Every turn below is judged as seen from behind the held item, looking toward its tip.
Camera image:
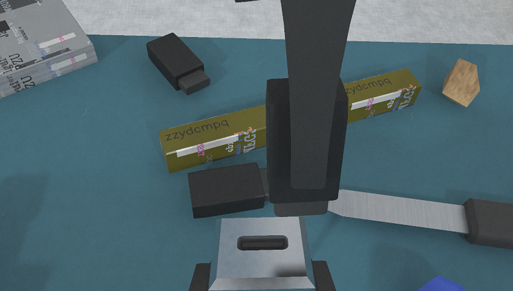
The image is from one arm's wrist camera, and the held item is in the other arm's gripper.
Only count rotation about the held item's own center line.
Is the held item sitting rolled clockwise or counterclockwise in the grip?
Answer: Counterclockwise
